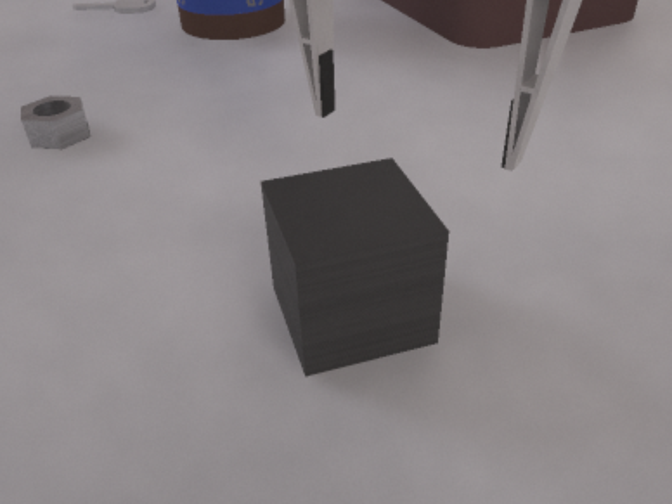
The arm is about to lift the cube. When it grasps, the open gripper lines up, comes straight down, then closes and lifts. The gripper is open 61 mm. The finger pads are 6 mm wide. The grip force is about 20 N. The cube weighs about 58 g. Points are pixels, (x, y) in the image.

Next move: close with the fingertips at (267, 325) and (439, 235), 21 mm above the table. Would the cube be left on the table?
No.
